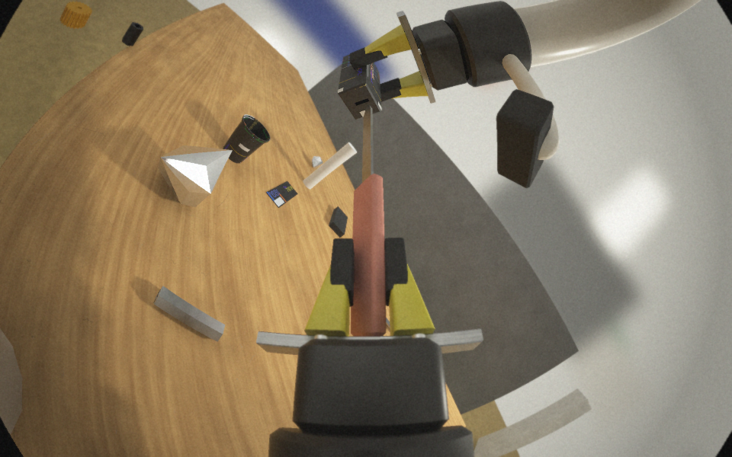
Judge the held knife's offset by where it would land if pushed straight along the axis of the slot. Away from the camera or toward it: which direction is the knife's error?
Toward the camera.
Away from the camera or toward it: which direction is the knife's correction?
Away from the camera.
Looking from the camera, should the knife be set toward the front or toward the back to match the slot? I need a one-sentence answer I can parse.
It should be set toward the back.
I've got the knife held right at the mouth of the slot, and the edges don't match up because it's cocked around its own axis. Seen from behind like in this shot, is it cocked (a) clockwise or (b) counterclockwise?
b
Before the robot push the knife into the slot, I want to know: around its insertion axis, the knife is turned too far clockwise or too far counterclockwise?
Too far counterclockwise
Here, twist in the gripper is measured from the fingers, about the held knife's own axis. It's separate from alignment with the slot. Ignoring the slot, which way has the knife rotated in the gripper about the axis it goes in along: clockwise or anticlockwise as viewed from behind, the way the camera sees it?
clockwise
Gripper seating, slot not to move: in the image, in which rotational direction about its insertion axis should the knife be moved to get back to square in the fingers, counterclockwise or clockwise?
Counterclockwise
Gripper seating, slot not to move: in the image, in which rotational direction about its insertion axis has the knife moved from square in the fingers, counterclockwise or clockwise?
Clockwise
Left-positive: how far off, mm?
-5 mm
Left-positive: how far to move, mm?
5 mm
